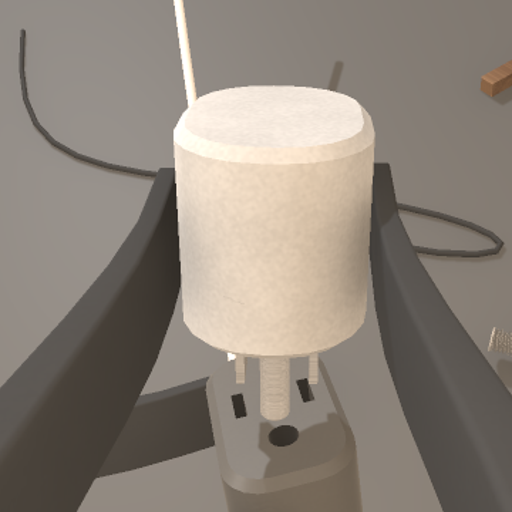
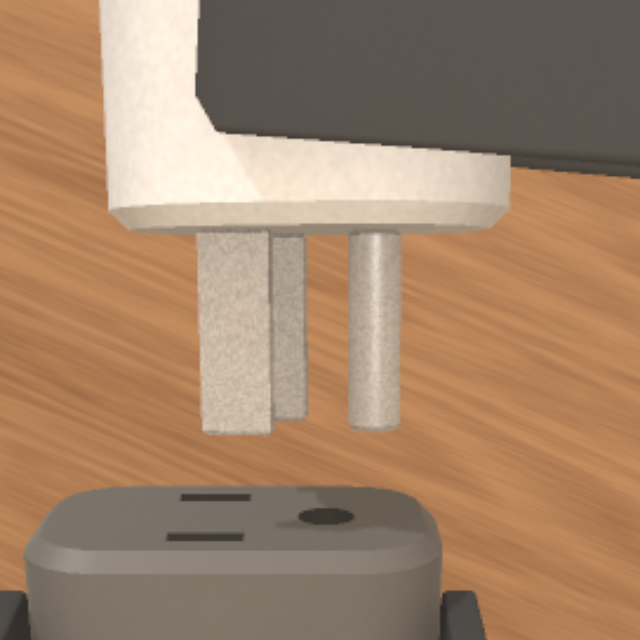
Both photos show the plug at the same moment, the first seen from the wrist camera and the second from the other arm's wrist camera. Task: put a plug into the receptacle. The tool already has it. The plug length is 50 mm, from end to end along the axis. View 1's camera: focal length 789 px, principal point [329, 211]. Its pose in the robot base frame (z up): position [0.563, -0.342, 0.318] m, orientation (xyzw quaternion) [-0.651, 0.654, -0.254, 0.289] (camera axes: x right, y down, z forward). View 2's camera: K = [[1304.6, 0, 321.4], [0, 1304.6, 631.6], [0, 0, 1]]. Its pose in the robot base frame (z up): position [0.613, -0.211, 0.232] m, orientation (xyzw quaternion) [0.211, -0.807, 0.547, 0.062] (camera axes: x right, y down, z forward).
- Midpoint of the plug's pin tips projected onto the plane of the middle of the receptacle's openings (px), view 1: [282, 430]
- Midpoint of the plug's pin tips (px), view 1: [276, 392]
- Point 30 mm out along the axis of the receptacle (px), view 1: [255, 272]
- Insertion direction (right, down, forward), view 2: [0.00, 0.93, 0.38]
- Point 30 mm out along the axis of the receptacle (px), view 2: [258, 183]
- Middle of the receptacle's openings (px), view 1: [277, 414]
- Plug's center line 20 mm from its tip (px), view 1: [276, 290]

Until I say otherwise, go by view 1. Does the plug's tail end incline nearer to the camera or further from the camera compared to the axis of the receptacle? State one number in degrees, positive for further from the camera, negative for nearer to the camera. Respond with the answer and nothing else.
1

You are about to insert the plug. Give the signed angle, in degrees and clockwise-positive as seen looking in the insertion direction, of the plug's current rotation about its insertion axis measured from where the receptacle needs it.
+13°

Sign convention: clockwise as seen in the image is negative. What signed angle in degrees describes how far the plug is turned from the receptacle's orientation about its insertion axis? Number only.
-13
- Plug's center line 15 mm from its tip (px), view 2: [310, 260]
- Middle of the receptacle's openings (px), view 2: [264, 516]
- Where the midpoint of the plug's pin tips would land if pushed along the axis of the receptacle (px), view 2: [311, 516]
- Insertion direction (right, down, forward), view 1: [0.09, 0.90, 0.43]
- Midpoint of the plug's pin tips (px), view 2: [311, 428]

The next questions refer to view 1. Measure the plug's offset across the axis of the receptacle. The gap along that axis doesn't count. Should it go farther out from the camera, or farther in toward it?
Farther out from the camera, 4.5 mm.

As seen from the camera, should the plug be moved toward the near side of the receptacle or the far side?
far
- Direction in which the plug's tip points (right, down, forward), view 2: [0.00, 0.97, 0.26]

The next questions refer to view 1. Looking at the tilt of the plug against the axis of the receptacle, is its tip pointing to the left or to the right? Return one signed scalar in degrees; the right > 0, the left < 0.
-7

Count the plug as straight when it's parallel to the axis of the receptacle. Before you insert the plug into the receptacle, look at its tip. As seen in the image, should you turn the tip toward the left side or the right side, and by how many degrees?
The right side, 7 degrees

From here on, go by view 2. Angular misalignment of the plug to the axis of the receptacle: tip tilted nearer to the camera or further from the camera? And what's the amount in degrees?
7 degrees nearer

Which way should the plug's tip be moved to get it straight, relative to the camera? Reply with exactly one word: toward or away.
away
